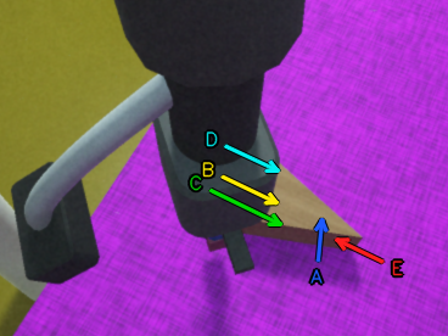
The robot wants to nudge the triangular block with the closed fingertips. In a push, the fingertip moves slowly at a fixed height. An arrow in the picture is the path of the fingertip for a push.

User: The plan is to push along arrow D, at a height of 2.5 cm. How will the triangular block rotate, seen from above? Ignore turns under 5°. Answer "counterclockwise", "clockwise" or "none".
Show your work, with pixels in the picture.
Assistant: The push goes from (226, 146) to (277, 170).
In the picture, it goes mostly right.
The center of mass is at (286, 210). Projected to the push's height, it's at (288, 205).
The push's line passes above the center of mass.
Pushing right, above the center of mass, turns it clockwise.
Answer: clockwise
